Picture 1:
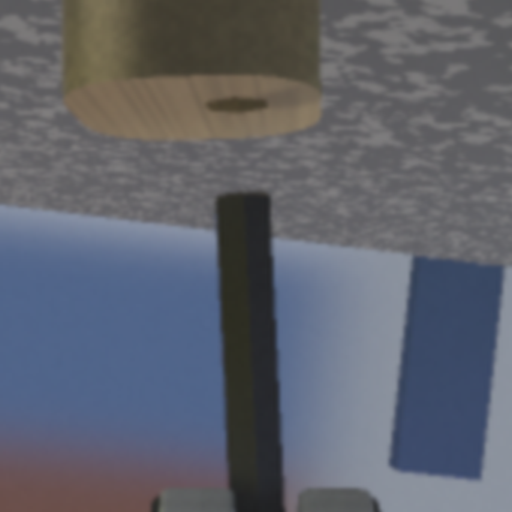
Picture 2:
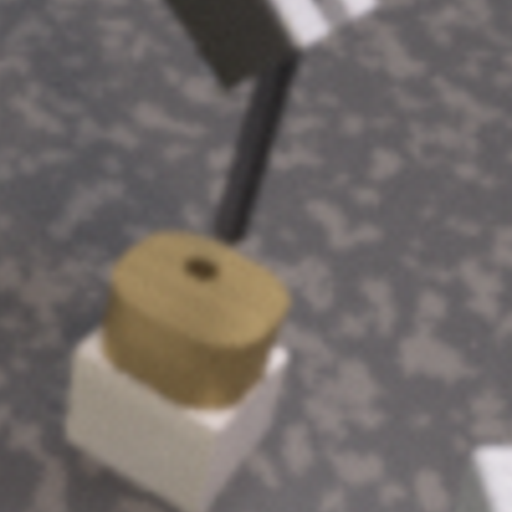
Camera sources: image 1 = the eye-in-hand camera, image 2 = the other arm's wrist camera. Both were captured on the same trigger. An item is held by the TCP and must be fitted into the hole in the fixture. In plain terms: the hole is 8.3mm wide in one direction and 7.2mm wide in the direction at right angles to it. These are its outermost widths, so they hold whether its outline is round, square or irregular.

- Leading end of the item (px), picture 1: (241, 195)
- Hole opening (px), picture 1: (236, 105)
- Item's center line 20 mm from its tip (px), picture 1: (249, 361)
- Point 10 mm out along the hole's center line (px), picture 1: (237, 190)
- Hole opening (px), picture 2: (201, 269)
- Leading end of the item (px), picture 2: (227, 236)
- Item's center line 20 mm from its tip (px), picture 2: (252, 151)
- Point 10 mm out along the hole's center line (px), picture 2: (211, 229)
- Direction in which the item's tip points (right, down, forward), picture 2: [-0.17, 0.81, 0.56]
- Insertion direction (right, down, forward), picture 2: [-0.14, 0.80, 0.58]
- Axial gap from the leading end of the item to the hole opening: 10.0 mm
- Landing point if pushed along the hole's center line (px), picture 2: (217, 276)
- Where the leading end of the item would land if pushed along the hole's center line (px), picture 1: (240, 111)

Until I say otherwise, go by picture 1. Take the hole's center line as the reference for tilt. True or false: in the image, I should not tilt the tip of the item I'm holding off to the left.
True

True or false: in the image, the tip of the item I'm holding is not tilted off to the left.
False

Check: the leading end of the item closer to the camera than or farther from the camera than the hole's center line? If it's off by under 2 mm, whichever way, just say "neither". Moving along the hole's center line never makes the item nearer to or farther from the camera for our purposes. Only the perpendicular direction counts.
Farther

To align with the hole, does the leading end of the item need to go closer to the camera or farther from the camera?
Closer

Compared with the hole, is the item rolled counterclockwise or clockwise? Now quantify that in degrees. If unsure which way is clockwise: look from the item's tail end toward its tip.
6 deg clockwise

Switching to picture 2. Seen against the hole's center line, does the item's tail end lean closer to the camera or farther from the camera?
Farther

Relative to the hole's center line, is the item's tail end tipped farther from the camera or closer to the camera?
Farther
